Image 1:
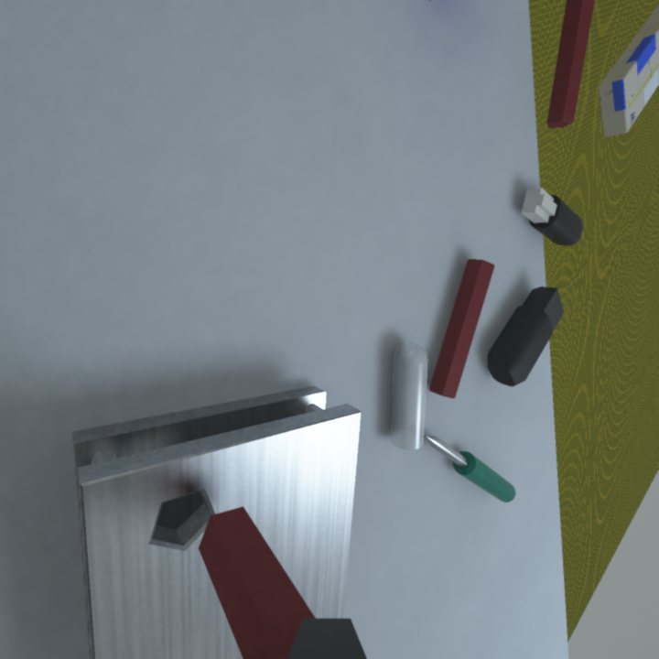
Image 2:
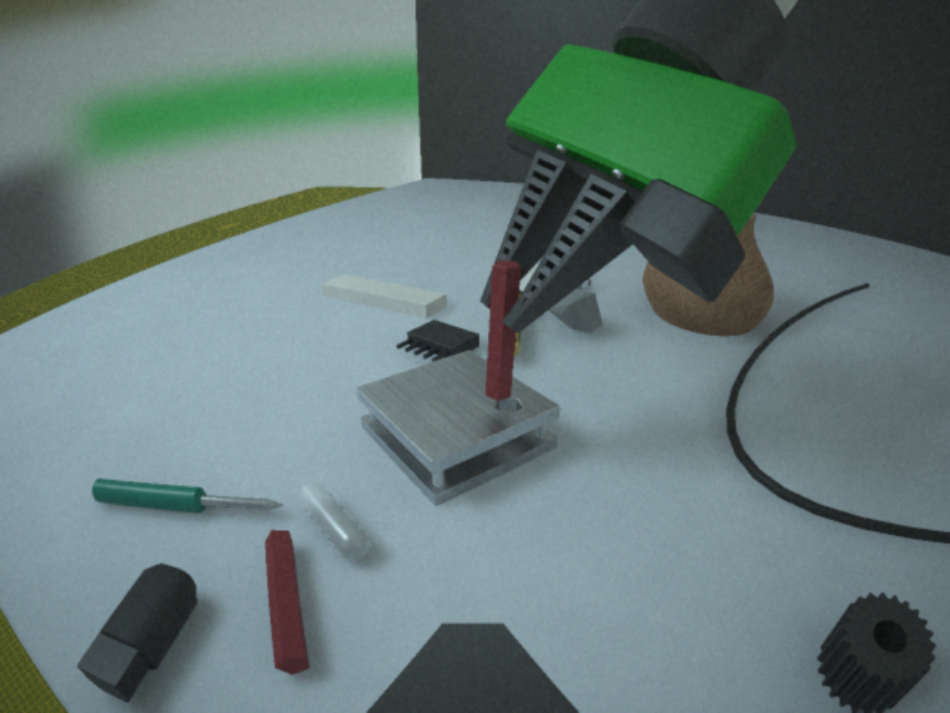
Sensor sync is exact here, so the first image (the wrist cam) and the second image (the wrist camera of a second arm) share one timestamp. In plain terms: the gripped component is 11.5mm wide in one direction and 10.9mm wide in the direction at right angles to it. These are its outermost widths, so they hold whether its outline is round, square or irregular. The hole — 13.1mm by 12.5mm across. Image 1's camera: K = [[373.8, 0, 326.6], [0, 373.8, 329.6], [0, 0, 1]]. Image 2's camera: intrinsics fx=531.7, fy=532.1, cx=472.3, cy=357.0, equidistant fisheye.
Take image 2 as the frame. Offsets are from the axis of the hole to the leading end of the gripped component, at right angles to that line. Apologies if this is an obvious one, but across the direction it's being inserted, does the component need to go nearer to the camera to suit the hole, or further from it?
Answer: further
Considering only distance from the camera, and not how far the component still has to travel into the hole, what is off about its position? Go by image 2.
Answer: It is too close to the camera
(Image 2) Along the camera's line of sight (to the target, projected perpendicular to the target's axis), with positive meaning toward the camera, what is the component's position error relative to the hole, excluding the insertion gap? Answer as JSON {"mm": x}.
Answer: {"mm": 4.0}
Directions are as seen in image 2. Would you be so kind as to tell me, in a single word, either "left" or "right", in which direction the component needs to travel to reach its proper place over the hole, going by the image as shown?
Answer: right
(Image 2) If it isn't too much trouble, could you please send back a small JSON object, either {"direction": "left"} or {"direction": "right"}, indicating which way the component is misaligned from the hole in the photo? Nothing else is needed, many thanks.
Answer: {"direction": "left"}
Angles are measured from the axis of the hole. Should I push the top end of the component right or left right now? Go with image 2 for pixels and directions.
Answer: Left
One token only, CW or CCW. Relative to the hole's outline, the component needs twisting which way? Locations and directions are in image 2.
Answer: CCW
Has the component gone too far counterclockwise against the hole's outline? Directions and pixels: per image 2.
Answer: No
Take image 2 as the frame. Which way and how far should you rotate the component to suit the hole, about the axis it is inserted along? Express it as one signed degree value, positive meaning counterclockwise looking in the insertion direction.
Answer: +3.1°
